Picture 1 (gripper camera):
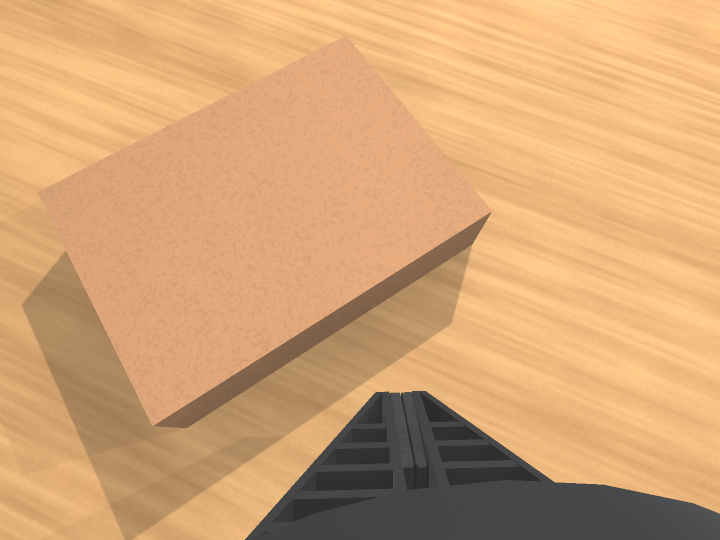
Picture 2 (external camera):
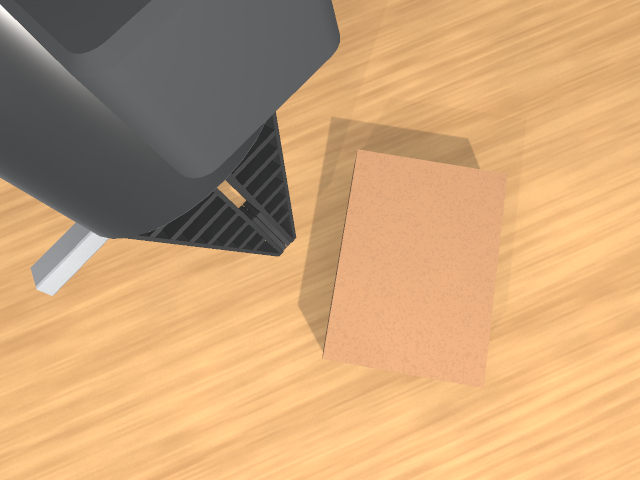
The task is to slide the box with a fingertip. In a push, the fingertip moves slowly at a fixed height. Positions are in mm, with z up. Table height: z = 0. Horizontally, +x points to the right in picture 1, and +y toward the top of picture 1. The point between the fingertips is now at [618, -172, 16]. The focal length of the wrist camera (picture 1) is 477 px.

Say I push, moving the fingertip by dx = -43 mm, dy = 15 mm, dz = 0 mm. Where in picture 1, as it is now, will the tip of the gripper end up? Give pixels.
[219, 348]

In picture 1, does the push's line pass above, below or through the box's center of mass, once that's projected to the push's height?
Below it

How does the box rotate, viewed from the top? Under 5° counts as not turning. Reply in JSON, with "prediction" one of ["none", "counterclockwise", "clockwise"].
{"prediction": "clockwise"}
